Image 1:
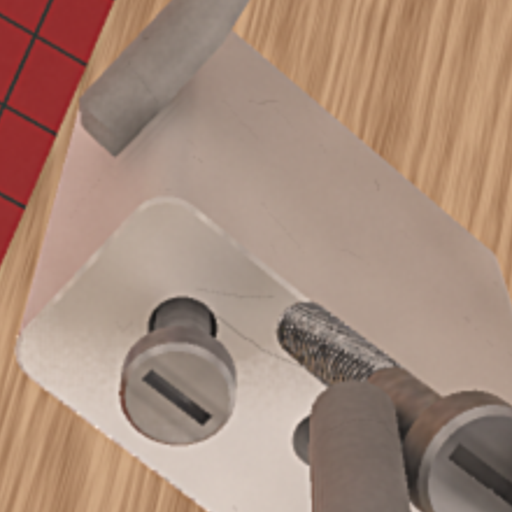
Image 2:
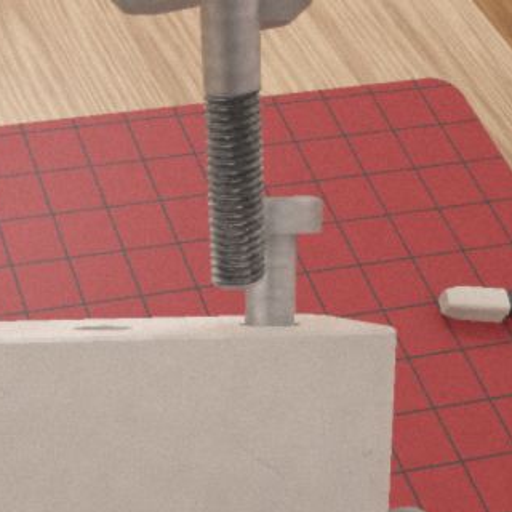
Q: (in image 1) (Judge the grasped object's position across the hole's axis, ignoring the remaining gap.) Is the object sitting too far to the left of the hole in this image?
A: Yes
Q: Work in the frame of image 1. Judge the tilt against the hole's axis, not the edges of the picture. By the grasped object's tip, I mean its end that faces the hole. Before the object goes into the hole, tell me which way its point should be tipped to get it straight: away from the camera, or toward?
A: Toward
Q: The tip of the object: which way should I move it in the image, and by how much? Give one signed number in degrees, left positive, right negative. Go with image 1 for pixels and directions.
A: -20°
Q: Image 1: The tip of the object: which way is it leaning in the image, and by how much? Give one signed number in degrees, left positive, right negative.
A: 20°
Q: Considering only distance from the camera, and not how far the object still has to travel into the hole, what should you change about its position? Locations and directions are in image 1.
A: Move it farther from the camera
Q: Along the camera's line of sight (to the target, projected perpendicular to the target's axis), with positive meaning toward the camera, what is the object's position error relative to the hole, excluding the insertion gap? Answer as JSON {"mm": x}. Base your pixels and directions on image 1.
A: {"mm": 16.8}
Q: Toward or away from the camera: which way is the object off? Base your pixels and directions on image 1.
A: Toward the camera
